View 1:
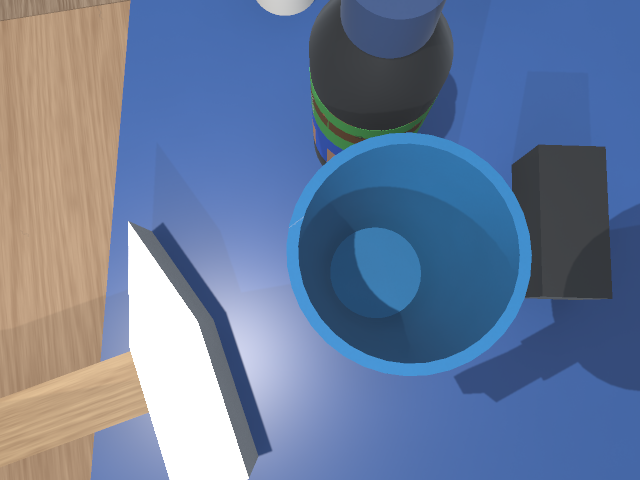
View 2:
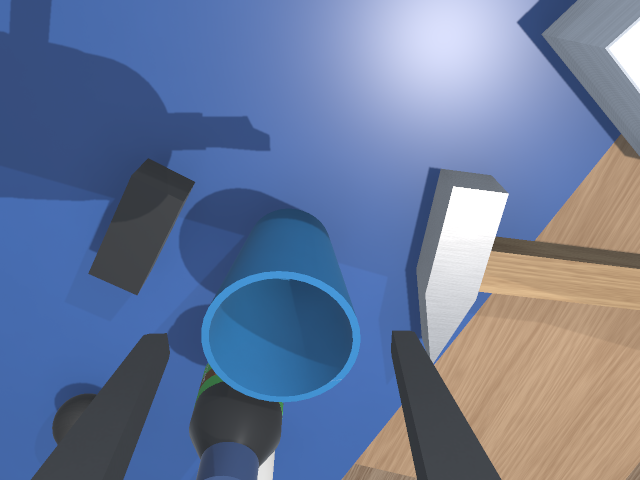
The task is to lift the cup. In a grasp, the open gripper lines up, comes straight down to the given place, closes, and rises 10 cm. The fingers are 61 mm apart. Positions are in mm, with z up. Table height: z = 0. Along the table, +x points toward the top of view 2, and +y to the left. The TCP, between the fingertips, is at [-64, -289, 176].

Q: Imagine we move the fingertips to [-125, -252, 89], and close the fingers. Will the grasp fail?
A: No
